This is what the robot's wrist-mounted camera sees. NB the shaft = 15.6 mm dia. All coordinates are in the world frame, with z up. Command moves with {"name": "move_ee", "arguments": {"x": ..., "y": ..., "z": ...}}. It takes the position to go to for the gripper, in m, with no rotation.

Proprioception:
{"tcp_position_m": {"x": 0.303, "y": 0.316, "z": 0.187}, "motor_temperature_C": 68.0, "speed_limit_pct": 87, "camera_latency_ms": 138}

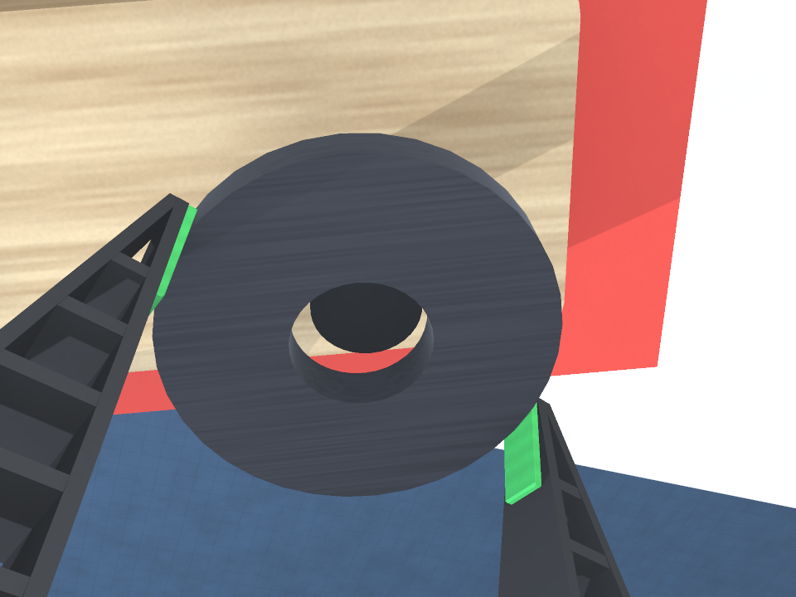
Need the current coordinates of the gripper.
{"x": 0.303, "y": 0.316, "z": 0.187}
